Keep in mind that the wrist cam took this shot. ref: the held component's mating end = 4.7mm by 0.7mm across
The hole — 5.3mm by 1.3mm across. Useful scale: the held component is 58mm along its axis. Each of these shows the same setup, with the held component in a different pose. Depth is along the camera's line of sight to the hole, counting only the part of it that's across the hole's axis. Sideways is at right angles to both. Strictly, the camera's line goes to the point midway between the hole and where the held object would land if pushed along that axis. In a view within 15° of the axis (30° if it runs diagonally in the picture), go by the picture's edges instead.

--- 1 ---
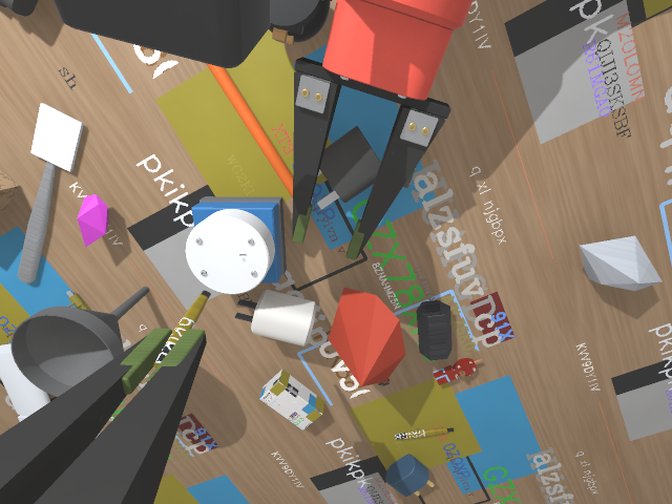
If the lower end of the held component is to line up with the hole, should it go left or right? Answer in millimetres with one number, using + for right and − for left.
4.1
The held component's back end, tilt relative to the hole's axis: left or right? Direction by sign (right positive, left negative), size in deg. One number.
3
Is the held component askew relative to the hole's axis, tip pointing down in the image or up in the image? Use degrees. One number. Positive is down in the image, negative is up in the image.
-2
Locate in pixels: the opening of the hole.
(243, 254)
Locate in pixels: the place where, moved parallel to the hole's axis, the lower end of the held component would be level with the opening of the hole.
(237, 254)

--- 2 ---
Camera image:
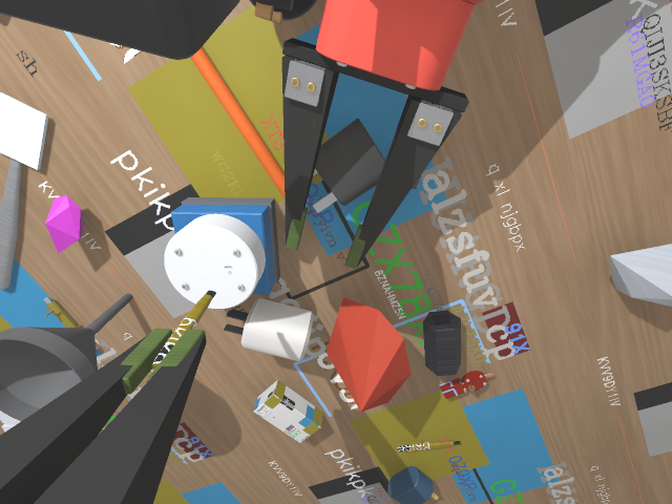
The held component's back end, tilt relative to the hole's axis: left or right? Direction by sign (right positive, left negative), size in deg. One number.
0
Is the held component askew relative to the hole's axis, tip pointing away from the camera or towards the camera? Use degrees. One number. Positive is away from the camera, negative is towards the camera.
0
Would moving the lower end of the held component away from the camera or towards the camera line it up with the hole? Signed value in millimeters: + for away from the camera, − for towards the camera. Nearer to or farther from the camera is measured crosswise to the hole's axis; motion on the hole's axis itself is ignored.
-1.2
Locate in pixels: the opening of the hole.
(228, 267)
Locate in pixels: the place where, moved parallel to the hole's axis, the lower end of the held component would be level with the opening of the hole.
(228, 269)

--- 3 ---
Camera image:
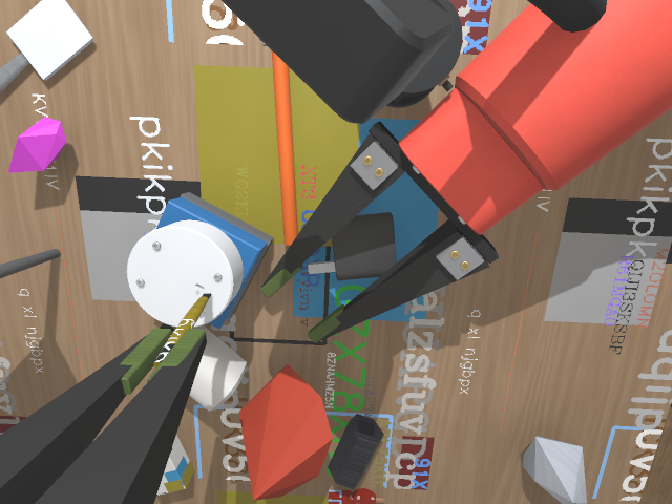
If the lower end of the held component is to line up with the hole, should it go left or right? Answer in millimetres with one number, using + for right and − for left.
-3.9
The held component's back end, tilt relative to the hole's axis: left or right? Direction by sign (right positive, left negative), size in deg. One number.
2
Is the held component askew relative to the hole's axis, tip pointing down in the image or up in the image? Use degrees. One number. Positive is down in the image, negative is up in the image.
-7
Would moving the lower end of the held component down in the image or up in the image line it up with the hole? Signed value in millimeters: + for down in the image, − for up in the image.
-3.7
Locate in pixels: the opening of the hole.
(200, 286)
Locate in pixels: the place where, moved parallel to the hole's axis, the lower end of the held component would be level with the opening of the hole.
(208, 293)

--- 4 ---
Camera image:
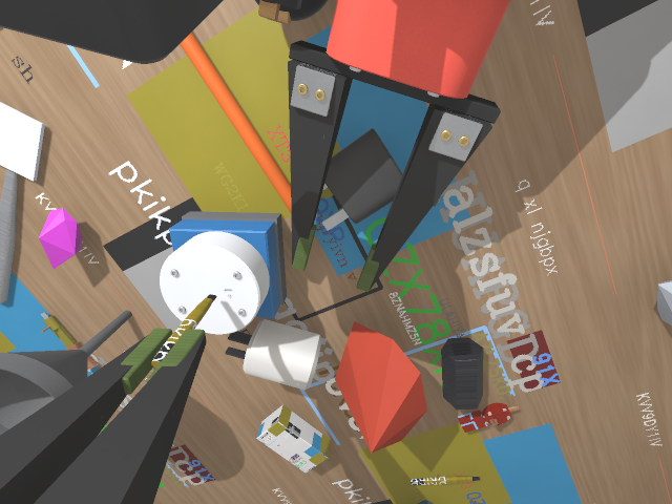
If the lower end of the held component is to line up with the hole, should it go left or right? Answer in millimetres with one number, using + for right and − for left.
4.9
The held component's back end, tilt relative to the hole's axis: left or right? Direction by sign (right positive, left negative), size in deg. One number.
0
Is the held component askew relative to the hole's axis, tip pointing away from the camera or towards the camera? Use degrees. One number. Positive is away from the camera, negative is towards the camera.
4
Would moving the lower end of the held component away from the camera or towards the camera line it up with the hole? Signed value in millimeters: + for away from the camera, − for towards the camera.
-4.3
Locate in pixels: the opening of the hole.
(228, 290)
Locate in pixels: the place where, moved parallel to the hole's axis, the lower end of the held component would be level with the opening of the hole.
(217, 290)

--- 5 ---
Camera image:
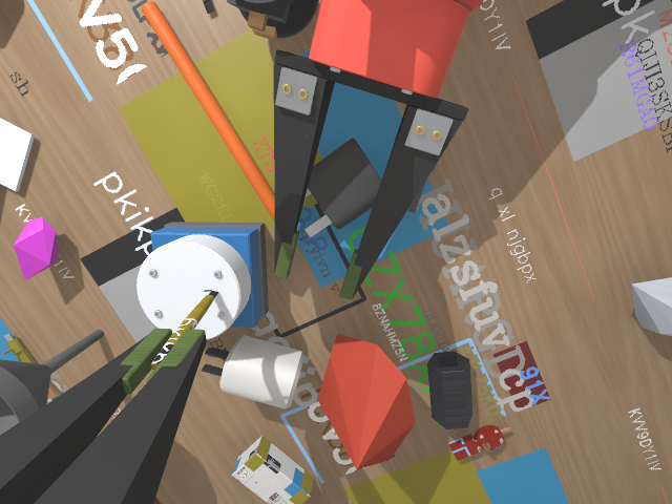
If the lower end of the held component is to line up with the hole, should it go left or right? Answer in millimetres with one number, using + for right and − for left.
-3.8
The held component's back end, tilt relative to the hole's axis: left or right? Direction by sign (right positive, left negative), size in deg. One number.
-2
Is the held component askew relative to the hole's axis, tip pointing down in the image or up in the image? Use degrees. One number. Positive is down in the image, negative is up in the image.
-10
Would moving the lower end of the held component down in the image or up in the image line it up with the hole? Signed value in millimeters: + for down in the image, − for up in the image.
0.0
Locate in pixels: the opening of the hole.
(208, 291)
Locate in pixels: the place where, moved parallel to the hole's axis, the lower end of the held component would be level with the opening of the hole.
(215, 291)

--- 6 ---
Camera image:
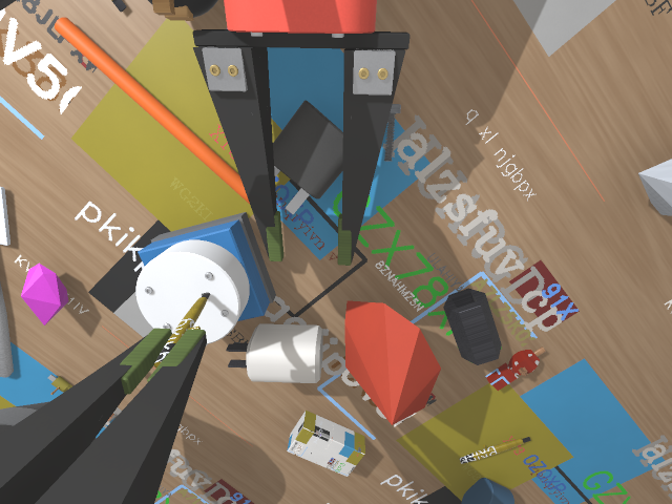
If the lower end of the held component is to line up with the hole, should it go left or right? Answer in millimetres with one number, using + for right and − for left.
-0.6
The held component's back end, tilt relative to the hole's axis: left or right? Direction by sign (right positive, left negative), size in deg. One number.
3
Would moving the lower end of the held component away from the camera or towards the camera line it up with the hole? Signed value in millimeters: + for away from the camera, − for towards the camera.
1.1
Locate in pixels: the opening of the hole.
(205, 293)
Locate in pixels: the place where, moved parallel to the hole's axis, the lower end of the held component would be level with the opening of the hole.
(207, 293)

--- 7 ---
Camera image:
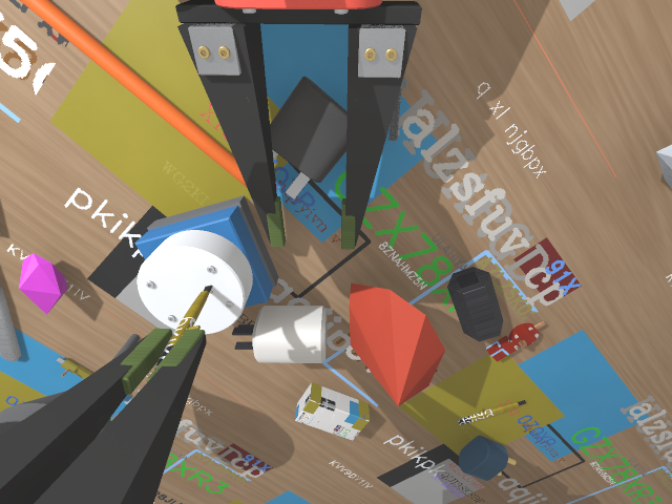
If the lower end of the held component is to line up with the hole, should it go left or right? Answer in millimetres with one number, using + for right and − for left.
0.0
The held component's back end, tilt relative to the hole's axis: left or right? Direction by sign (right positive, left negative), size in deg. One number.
0
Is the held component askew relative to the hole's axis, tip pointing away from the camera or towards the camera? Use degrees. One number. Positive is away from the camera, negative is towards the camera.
0
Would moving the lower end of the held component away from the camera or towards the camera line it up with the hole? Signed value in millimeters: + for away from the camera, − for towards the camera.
0.0
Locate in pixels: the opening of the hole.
(208, 286)
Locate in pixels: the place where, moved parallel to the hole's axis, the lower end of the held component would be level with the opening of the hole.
(208, 286)

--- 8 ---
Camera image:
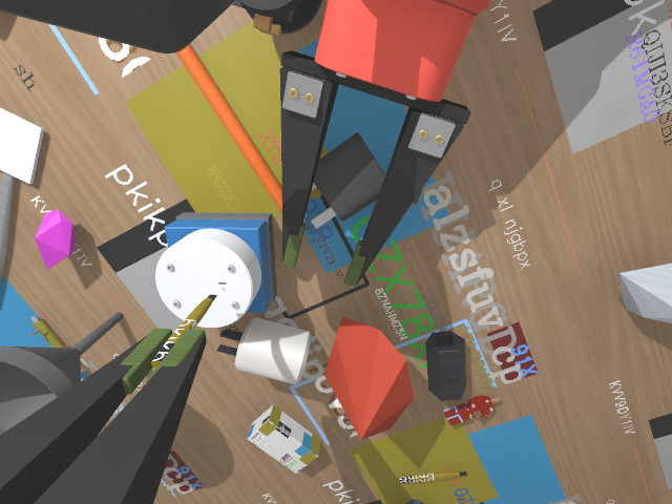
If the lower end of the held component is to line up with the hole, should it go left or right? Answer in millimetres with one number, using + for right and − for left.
0.0
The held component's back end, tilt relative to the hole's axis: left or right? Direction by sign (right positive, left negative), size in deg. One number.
0
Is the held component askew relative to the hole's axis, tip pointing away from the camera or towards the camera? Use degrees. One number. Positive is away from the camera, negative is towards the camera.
0
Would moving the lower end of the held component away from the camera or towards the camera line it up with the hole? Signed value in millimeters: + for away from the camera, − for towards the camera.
0.0
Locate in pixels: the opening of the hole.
(222, 283)
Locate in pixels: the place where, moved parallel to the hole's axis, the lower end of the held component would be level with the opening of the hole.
(222, 283)
